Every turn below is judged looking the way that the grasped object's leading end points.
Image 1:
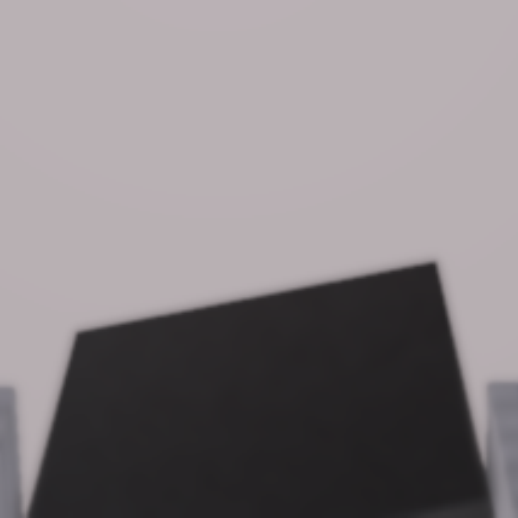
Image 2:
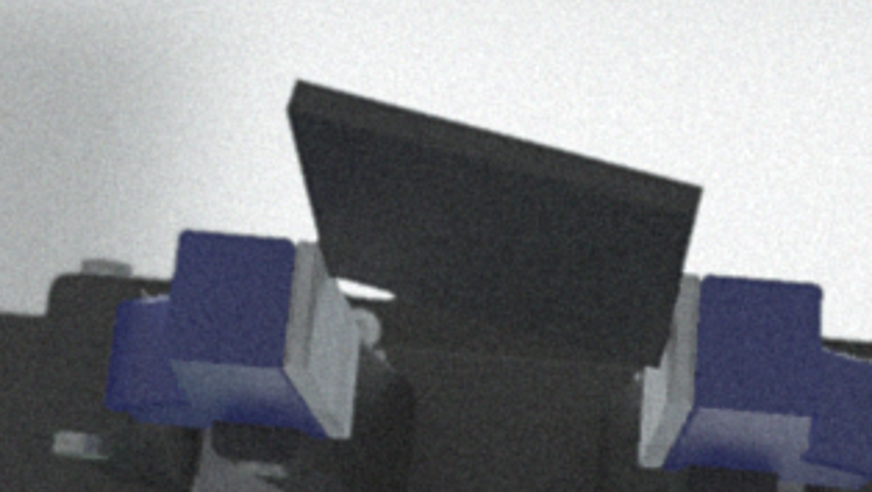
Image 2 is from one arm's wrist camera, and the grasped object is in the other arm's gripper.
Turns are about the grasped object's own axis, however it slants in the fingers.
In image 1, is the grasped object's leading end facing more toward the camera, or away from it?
Away
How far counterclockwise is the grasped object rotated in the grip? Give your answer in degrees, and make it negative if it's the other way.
11
